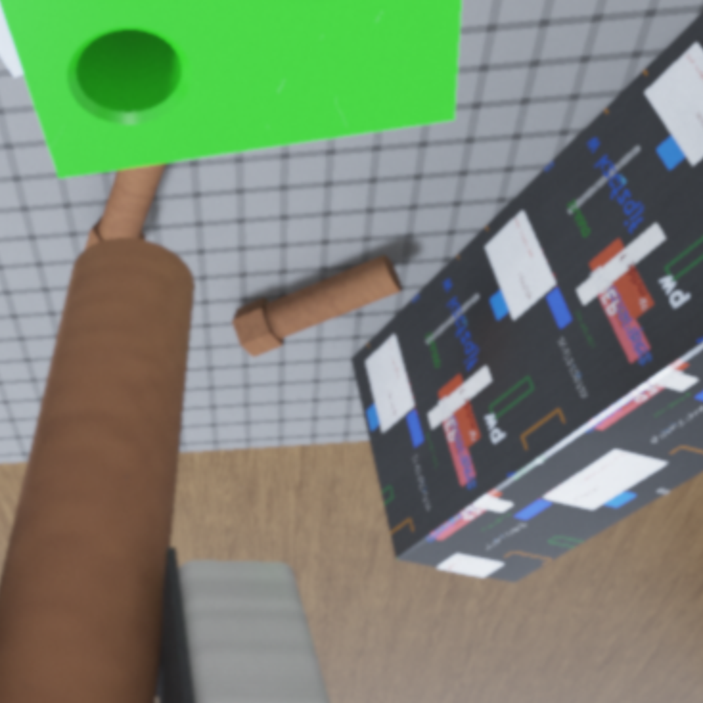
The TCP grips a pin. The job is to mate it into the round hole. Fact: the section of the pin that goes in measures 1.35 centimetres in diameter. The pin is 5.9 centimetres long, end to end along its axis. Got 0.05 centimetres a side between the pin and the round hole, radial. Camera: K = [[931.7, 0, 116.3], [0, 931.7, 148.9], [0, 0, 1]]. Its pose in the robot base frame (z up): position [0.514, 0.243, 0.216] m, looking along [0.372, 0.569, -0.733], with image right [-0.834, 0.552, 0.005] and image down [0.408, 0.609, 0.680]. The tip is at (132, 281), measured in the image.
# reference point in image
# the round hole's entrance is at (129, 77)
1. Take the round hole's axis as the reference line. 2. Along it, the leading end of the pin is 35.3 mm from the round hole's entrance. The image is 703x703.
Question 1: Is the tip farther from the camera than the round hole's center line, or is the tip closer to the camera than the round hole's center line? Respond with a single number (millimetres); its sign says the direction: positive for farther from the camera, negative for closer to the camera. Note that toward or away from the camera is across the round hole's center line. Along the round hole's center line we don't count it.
0

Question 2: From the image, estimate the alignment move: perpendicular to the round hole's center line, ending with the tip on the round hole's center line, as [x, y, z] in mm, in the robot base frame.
[-0.2, -0.1, 0.0]

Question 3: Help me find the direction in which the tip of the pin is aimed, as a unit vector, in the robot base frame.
[-0.09, 0.12, -0.99]

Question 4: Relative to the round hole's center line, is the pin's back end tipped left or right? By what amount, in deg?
left, 8°

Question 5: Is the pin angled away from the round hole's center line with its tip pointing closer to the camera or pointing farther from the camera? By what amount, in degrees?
farther, 3°

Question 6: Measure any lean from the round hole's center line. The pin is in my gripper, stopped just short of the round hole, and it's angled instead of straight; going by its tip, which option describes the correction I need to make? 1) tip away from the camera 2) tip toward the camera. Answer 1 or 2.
2

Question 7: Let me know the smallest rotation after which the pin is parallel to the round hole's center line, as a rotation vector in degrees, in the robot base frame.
[-7, -5, 0]
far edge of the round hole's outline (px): (130, 118)
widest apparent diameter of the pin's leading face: 124 px
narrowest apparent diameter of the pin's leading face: 83 px
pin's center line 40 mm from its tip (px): (69, 673)
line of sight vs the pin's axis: 49°
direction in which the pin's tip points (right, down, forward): [0.13, -0.64, 0.76]
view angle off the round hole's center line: 38°
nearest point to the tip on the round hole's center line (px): (133, 280)
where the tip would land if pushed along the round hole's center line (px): (128, 78)
